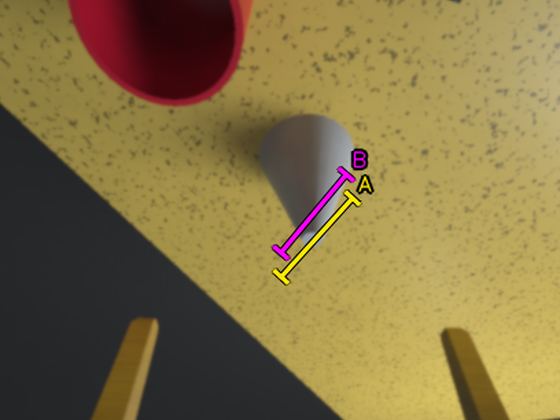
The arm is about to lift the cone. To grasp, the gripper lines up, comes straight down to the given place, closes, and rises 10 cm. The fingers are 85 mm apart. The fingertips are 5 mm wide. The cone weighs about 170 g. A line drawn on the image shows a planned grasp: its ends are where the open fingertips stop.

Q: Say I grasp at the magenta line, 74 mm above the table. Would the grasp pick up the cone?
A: Yes
